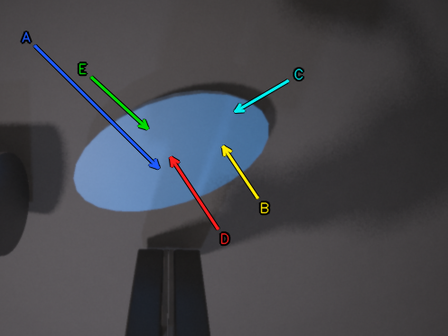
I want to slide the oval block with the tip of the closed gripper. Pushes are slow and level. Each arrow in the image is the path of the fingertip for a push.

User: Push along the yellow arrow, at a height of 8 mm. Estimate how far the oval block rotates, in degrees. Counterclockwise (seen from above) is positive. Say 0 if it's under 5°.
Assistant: 22
